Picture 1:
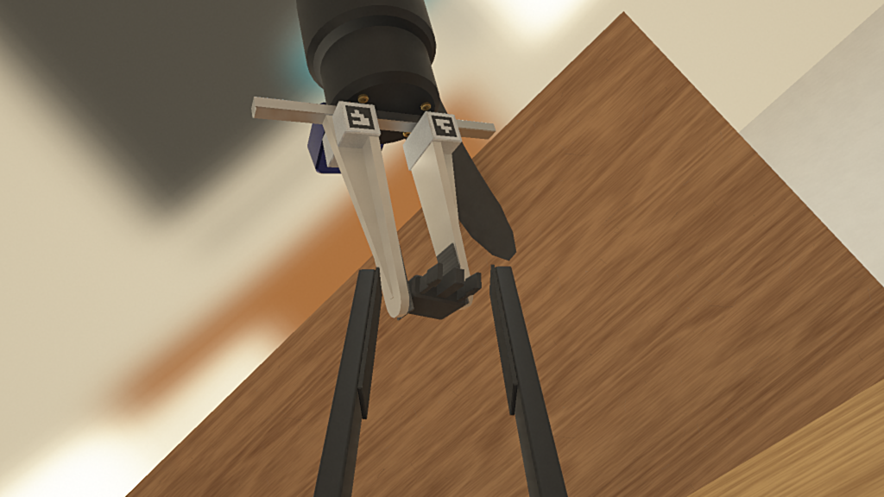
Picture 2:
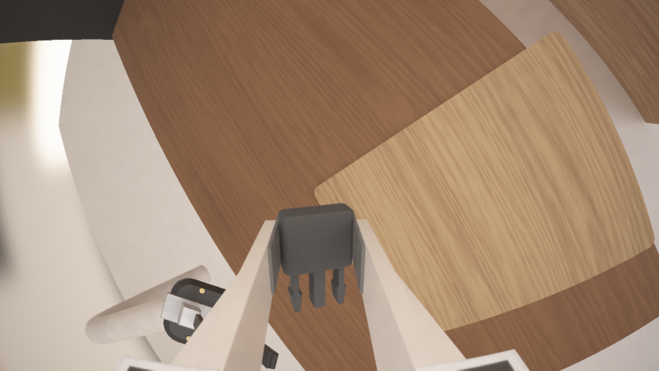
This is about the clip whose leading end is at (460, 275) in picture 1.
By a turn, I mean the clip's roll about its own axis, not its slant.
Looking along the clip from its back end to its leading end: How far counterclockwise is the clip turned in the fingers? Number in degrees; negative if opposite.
+17
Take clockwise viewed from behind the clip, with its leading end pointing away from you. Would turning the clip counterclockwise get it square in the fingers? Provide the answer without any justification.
no
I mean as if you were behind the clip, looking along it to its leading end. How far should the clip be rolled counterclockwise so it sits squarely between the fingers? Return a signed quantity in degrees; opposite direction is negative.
-17
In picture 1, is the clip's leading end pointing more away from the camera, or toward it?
toward
